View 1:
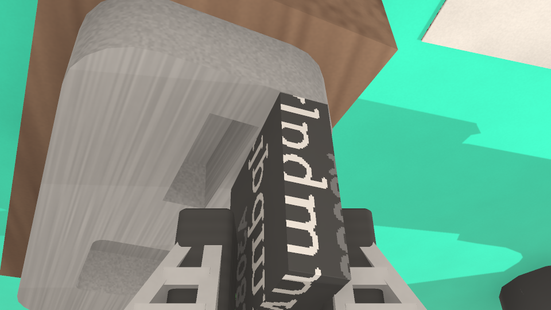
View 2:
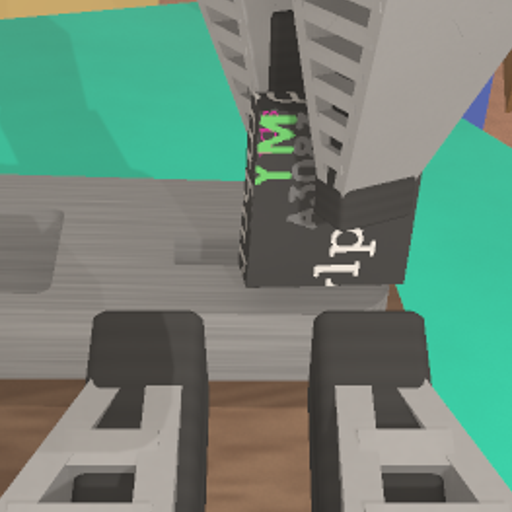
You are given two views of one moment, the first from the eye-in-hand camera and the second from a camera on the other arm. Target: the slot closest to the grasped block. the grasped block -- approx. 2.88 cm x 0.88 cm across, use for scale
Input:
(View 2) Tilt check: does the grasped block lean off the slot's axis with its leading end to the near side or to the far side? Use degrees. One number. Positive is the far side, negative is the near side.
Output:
-2
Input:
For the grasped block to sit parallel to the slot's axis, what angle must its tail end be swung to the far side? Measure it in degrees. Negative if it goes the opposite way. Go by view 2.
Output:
-2
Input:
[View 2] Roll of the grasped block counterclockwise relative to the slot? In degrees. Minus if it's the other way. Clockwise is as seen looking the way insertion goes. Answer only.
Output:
6
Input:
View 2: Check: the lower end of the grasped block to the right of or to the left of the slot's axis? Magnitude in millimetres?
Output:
right, 12.8 mm
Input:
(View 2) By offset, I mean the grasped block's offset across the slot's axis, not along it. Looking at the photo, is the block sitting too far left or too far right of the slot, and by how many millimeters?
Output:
Too far right, 12.8 mm
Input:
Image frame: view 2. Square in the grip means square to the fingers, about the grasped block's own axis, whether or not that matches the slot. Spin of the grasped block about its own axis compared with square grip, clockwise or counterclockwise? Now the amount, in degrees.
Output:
clockwise, 20°
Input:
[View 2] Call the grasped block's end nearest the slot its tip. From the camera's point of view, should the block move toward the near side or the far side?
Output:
Toward the far side.
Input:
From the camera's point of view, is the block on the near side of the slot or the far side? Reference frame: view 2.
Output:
The near side.
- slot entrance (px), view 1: x=206, y=166
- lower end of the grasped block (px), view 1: x=274, y=150
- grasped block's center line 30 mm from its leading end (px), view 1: x=279, y=299
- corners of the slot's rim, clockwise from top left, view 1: x=209, y=113, x=259, y=127, x=204, y=209, x=162, y=200
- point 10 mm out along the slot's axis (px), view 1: x=205, y=208
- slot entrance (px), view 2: x=252, y=252
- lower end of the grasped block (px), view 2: x=320, y=273
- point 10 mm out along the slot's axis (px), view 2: x=256, y=205
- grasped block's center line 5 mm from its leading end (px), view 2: x=323, y=249
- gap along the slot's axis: 1.6 mm
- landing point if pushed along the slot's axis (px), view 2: x=319, y=281
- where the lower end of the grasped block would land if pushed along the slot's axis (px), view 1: x=274, y=144
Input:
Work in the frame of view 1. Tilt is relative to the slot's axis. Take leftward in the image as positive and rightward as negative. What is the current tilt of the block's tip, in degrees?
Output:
-2°
